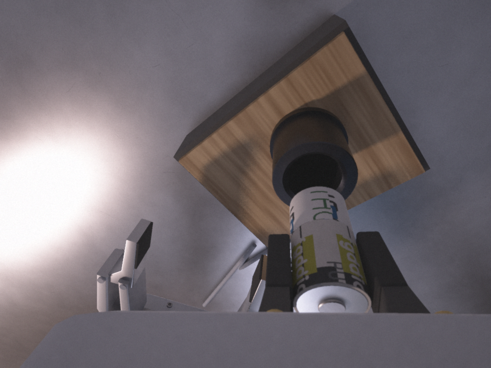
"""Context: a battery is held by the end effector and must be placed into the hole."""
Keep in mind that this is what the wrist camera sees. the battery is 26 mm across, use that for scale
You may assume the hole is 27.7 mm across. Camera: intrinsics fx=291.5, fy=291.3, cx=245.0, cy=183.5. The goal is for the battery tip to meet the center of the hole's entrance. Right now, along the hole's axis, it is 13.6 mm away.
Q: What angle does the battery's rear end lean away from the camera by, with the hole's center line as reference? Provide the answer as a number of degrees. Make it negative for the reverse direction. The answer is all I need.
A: 3.0
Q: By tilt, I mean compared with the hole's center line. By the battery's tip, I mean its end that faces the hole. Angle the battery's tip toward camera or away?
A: away
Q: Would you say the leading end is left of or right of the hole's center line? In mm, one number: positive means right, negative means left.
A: -1.0
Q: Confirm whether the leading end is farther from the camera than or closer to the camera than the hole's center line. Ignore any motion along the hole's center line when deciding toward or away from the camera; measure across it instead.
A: farther
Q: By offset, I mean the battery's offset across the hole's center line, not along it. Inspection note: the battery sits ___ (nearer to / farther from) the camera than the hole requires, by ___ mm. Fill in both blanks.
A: Farther from, 6.7 mm
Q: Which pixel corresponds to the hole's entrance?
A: (314, 180)
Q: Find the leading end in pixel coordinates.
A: (317, 207)
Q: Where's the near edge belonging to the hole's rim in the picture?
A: (310, 156)
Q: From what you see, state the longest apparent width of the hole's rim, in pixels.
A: 57 px
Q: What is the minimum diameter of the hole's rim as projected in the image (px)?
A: 46 px
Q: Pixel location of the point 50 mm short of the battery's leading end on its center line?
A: (331, 306)
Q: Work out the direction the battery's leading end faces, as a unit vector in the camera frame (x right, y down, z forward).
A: [0.10, -0.61, 0.79]
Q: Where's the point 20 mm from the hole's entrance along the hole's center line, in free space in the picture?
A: (318, 204)
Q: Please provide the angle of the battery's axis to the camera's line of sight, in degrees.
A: 42.3 degrees
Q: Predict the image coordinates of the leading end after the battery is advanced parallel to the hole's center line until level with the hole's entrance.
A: (314, 190)
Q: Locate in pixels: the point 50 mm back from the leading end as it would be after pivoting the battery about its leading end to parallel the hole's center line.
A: (333, 301)
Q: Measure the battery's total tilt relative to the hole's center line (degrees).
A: 3.2 degrees
